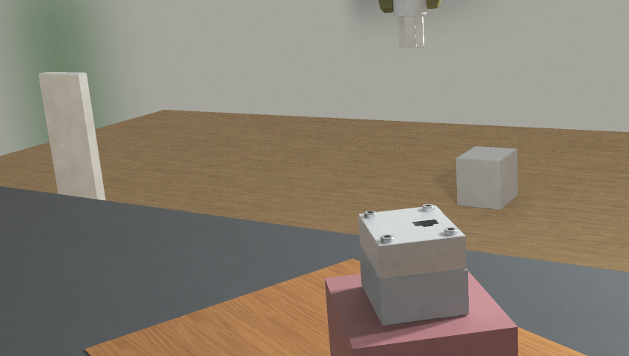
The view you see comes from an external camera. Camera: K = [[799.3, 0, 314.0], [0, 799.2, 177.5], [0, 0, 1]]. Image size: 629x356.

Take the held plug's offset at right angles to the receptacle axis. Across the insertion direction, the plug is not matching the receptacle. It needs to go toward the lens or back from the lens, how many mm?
Toward the lens, 10.4 mm.

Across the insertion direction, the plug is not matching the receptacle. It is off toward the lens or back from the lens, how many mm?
Back from the lens, 10.4 mm.

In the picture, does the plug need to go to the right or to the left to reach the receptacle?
It needs to go to the right.
